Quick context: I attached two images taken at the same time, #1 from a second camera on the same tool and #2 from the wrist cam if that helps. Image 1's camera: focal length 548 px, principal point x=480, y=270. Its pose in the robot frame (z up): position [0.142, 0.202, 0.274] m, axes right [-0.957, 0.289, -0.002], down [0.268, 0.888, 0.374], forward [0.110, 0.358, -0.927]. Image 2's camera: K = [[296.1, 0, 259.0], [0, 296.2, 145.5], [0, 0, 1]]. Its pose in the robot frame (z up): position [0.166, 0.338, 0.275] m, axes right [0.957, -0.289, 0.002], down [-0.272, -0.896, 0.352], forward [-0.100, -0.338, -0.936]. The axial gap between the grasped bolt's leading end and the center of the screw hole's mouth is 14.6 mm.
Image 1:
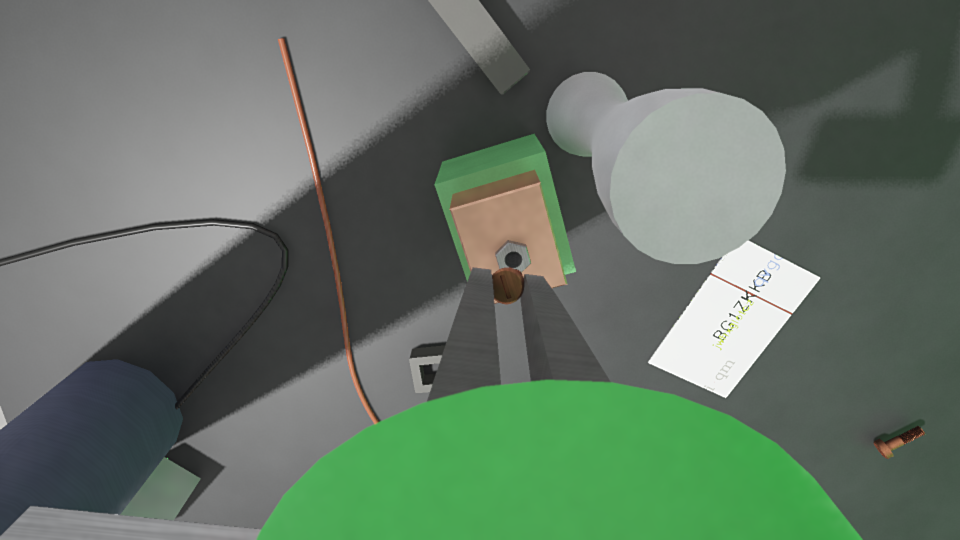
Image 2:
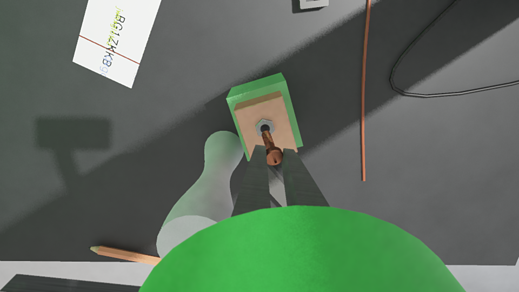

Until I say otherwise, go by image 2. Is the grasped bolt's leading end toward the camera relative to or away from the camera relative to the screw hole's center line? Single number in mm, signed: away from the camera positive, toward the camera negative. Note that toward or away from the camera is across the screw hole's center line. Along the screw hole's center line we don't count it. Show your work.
Image 2: tip at x=265, y=134, screw hole at x=265, y=128
Image 1: tip at x=514, y=276, screw hole at x=513, y=259
Let g be the gap along the axis, d the offset away from image 2's camera, and s the offset to the right in image 2
s ≈ 0.3 mm
In image 2 it looks 3.5 mm out along the axis: 0.3 g + 0.95 d = 3.5
In image 1 it looks 6.1 mm out along the axis: 0.36 g - 0.93 d - 0.09 s = 6.1
Solving: g = 14.6 mm, d = -0.9 mm
Answer: -0.9
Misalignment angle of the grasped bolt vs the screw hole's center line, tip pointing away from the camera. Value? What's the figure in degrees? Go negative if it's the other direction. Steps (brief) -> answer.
Tip at x=265, y=134
20 mm back along its center line: x=272, y=152
If it were straight, that would be at x=266, y=144
The difference has a component of 8.7 px away from the camera
At about 1.57 px/mm, that's 8.7 / 1.57 = 5.5 mm
Its back end leans asin(5.5 / 20) = 16° that way, so its tip points toward the camera
Answer: -16
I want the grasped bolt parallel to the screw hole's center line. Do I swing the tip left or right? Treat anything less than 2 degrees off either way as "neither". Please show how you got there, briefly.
Tip at x=265, y=134
20 mm back along its center line: x=272, y=152
If it were straight, that would be at x=266, y=144
The difference has a component of 5.2 px right
At about 1.68 px/mm, that's 5.2 / 1.68 = 3.1 mm
Its back end leans asin(3.1 / 20) = 9° that way, so its tip points left
Answer: right
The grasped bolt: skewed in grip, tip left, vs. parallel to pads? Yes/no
yes
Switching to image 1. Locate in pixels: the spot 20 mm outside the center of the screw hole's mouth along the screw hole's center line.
x=516, y=280
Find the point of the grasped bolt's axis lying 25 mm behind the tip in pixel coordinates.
x=506, y=286
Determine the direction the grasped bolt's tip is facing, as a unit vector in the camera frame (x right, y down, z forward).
[0.18, -0.11, 0.98]
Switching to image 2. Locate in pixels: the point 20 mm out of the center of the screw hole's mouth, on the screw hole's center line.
x=265, y=138
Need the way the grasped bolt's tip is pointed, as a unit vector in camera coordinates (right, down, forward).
[-0.18, -0.58, 0.79]
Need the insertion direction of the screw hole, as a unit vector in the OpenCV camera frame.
[0.00, -0.35, 0.94]
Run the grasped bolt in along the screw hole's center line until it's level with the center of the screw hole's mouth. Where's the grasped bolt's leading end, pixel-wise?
x=265, y=127
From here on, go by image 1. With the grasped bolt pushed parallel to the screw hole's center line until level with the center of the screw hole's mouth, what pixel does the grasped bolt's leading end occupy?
x=512, y=262
